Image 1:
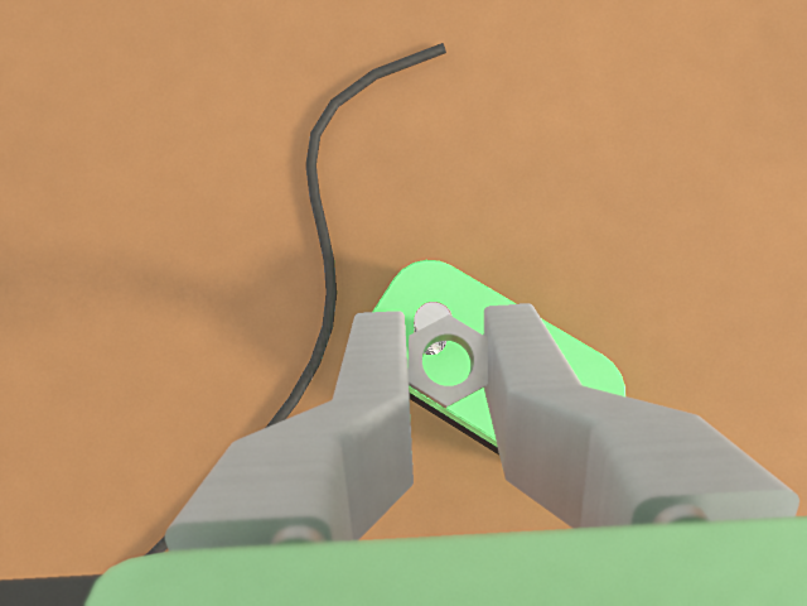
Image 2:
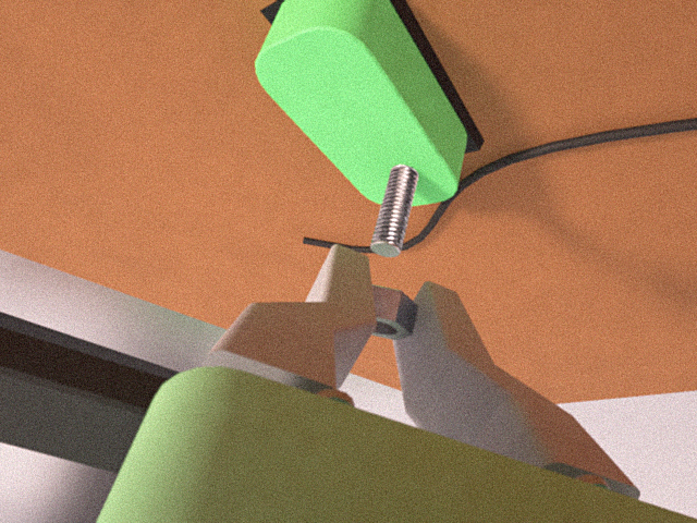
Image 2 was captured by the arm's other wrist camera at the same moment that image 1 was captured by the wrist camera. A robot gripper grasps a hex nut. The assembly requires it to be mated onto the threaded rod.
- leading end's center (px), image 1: (446, 364)
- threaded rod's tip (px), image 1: (433, 319)
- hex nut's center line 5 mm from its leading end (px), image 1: (447, 361)
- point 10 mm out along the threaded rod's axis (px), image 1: (435, 309)
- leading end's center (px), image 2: (384, 297)
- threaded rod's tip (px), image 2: (385, 250)
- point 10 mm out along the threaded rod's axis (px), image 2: (375, 286)
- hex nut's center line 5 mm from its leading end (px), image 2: (379, 319)
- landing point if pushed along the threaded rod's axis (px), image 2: (400, 232)
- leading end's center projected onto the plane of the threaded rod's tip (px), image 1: (441, 374)
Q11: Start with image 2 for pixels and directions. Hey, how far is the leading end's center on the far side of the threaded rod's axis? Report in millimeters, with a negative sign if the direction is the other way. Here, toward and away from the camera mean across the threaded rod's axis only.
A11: -10.8
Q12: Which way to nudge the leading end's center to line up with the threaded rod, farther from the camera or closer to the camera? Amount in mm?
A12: 10.8 mm farther
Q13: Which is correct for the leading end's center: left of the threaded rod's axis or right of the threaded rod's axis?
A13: right
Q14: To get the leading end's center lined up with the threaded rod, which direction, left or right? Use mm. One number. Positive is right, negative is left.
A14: -2.6
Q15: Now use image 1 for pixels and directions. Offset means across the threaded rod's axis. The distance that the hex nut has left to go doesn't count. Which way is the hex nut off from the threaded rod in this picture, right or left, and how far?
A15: Right, 1.5 mm
